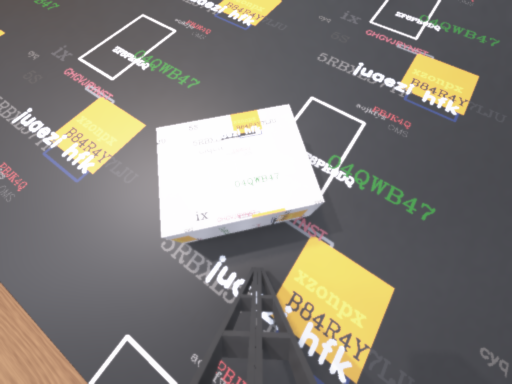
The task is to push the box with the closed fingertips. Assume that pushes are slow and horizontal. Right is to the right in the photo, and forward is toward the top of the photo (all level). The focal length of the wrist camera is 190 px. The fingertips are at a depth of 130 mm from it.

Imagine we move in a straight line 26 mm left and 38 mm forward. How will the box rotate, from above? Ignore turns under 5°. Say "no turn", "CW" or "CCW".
CW

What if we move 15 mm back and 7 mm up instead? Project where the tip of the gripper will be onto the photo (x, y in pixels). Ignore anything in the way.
(257, 298)
